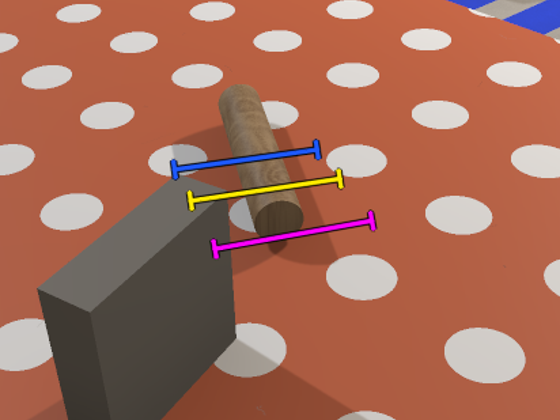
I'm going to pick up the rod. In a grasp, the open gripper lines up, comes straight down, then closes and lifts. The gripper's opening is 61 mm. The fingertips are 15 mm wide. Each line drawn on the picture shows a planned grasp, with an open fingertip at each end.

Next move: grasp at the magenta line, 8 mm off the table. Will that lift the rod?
No
